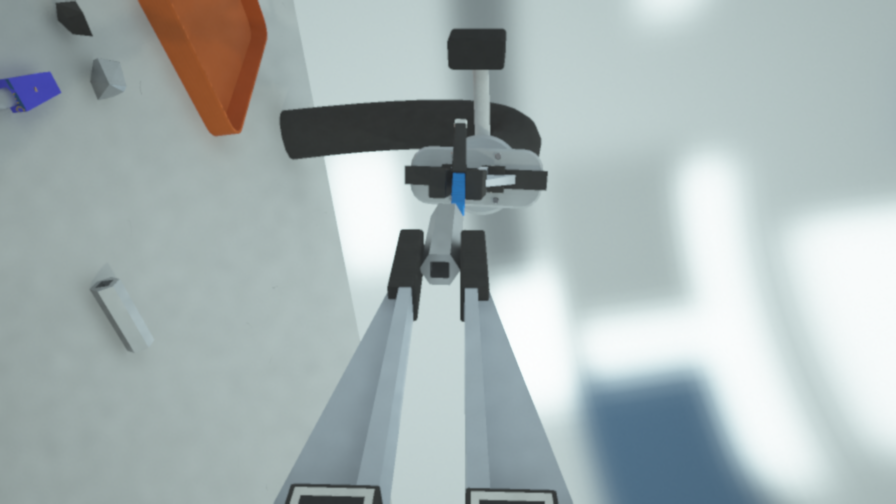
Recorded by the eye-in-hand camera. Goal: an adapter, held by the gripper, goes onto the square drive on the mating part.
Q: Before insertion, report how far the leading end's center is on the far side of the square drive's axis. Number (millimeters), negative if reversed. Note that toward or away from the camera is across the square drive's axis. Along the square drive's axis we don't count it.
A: -1.7
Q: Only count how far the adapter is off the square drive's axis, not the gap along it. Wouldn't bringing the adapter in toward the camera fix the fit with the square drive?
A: No
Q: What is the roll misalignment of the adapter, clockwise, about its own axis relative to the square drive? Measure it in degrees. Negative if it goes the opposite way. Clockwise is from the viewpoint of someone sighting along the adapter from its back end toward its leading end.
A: -2
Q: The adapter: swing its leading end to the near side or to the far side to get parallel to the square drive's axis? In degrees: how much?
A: Near side, 4 deg
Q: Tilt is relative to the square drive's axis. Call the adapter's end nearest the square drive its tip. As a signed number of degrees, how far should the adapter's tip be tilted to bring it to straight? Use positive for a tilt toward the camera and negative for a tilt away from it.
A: +4°
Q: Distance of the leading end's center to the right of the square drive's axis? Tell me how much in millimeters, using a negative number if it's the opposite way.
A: -4.6
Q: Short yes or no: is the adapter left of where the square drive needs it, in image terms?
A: Yes
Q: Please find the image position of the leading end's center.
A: x=447, y=216
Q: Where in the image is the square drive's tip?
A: x=457, y=210
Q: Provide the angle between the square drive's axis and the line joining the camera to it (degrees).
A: 27 deg
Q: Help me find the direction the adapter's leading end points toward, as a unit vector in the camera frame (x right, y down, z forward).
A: [0.05, -0.48, 0.87]
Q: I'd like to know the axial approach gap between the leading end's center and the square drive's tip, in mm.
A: 9.6 mm
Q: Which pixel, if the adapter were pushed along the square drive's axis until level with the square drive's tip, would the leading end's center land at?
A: x=447, y=206
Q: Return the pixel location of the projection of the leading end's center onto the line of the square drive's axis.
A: x=457, y=220
